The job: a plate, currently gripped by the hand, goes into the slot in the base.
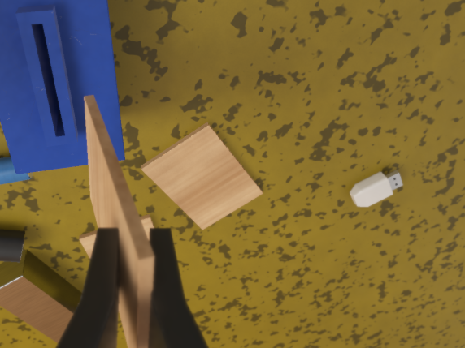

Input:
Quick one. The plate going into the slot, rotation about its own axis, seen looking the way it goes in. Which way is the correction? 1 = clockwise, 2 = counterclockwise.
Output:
2
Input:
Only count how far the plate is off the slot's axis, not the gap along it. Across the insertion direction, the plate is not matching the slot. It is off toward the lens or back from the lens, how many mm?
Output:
Back from the lens, 20 mm.
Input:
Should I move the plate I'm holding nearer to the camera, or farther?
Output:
I should move it nearer.
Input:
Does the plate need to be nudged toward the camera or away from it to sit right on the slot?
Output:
Toward it
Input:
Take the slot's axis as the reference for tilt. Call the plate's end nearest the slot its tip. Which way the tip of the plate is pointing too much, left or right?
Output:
It points too much to the left.
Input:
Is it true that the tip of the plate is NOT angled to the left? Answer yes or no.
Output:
no
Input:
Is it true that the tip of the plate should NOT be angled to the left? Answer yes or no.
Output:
yes
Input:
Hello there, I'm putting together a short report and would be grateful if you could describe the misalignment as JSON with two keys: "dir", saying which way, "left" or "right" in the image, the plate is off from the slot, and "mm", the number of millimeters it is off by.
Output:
{"dir": "right", "mm": 17}
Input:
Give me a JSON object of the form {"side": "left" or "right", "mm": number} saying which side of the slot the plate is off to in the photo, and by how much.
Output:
{"side": "right", "mm": 17}
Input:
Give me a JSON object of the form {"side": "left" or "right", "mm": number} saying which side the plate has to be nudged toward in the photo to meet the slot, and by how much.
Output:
{"side": "left", "mm": 17}
